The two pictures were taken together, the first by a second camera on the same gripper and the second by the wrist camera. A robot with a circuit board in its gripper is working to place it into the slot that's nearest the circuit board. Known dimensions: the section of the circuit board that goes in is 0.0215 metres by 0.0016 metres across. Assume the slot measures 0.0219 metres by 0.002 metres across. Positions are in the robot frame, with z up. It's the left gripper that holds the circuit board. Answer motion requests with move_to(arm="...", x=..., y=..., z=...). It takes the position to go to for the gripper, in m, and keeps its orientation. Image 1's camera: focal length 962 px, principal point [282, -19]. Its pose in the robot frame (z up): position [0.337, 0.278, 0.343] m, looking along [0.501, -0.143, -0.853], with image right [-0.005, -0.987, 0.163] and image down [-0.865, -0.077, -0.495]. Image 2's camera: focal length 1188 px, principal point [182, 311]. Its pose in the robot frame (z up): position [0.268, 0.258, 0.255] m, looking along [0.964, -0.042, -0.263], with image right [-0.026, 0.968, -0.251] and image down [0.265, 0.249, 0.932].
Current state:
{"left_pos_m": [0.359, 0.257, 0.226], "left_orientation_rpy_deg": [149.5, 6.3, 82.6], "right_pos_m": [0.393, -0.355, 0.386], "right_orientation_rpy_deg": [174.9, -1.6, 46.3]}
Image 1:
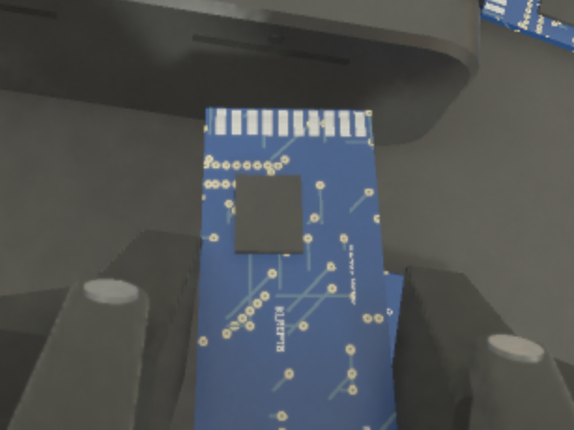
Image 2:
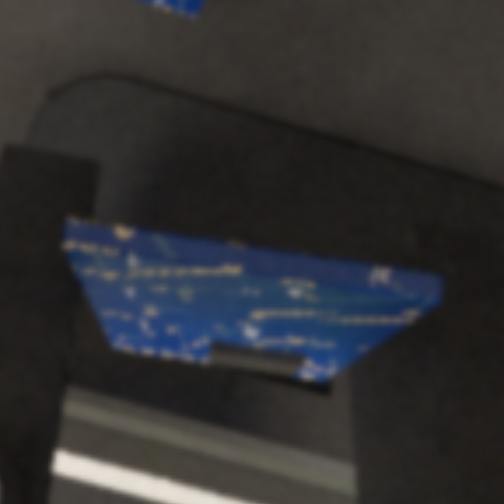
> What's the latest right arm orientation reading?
[174.9, -1.6, 46.3]

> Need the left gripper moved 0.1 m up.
move_to(arm="left", x=0.359, y=0.257, z=0.326)

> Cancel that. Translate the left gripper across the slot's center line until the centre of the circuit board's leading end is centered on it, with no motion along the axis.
move_to(arm="left", x=0.359, y=0.260, z=0.224)
